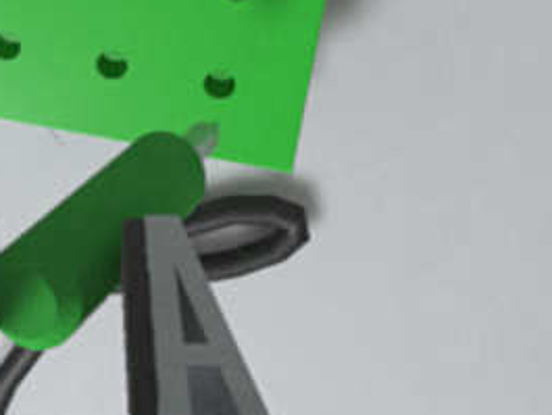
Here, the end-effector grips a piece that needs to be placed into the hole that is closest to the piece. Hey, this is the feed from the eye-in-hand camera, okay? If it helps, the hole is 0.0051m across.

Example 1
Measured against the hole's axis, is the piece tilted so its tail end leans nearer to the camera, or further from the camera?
nearer
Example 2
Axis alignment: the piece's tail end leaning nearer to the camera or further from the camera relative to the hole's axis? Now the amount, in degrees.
nearer, 11°
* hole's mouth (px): [219, 84]
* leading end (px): [218, 124]
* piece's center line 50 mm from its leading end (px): [88, 244]
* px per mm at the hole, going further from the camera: 5.8
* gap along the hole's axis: 11.4 mm
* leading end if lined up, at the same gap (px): [215, 121]
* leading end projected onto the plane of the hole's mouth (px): [222, 87]
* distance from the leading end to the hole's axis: 0.6 mm
